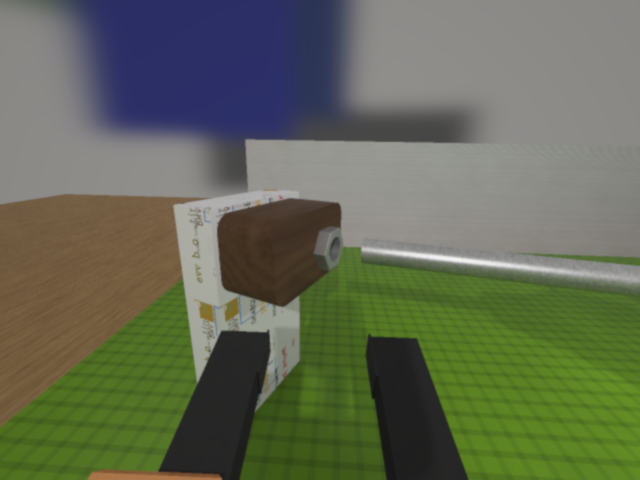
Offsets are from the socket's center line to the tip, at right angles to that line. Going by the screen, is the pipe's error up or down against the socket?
The error is up on the screen.
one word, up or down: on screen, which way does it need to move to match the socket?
down
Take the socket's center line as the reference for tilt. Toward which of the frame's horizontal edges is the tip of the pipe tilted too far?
Toward the bottom edge
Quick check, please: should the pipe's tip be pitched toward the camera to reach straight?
No
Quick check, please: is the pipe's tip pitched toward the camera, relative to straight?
Yes
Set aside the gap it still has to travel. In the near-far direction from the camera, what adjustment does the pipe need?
Move it nearer the camera.
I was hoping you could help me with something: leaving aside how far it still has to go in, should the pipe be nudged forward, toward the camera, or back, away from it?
forward
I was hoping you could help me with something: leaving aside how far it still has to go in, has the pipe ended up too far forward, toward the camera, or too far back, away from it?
back
